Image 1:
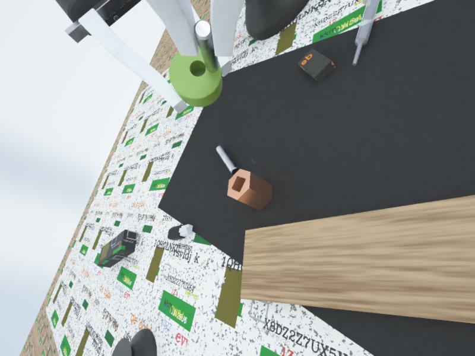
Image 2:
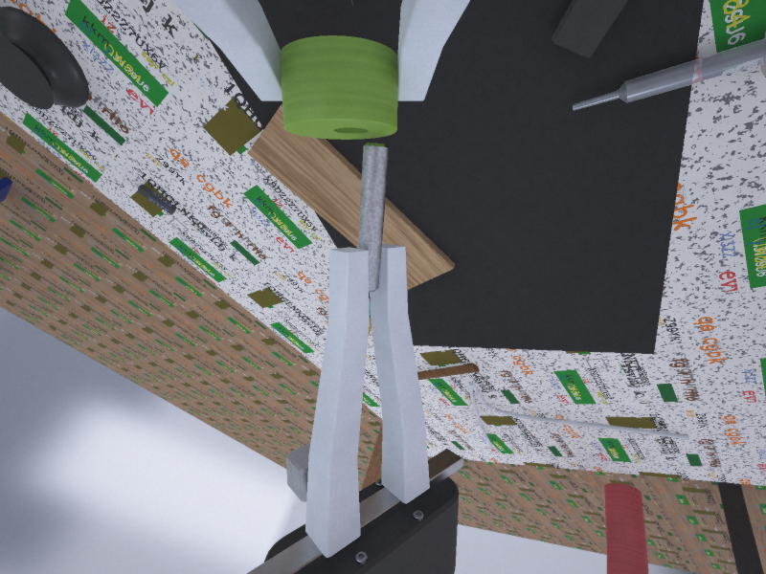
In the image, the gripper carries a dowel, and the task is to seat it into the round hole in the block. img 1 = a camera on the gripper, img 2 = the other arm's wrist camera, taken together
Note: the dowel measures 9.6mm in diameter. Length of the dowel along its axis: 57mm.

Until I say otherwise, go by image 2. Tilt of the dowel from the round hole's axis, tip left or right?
Right

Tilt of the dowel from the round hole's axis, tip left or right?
Right

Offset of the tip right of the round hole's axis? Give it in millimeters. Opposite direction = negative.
9.1

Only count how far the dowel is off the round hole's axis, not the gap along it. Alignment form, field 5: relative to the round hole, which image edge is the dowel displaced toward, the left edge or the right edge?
Right edge

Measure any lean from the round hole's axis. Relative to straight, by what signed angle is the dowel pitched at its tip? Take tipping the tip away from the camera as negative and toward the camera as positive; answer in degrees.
+4.8°

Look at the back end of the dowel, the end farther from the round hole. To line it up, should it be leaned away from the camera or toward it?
Toward it

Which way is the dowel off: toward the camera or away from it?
Away from the camera, 6.8 mm.
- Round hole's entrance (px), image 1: (197, 68)
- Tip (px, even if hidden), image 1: (212, 66)
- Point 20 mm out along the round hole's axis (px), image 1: (193, 55)
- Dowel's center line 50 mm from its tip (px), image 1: (204, 35)
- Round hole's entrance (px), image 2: (351, 130)
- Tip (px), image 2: (376, 143)
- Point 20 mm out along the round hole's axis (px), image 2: (352, 190)
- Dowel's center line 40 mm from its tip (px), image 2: (369, 249)
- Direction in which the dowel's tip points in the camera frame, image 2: [0.08, -0.95, -0.30]
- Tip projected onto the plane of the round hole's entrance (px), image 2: (376, 134)
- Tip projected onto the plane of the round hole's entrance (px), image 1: (213, 68)
